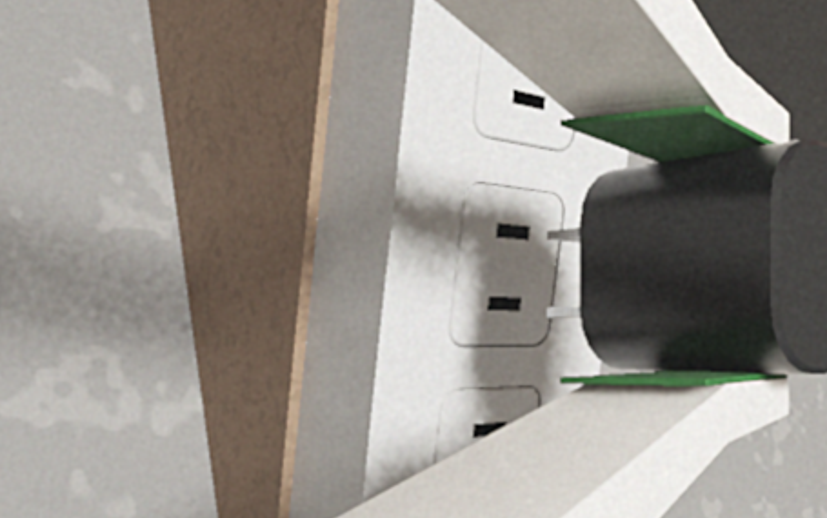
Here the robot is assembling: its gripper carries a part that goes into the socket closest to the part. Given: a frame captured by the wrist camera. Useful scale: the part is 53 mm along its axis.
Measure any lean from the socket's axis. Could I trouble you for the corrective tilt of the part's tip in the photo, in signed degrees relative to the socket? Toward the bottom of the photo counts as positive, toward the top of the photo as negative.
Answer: -11°
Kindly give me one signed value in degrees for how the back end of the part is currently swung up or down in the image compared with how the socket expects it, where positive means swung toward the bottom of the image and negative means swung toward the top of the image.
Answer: -11°
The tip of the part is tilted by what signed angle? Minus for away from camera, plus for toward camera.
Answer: -3°
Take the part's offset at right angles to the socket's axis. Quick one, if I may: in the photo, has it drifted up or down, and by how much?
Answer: Up, 0.7 mm
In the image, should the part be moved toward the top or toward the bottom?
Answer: Bottom
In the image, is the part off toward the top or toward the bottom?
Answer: Top
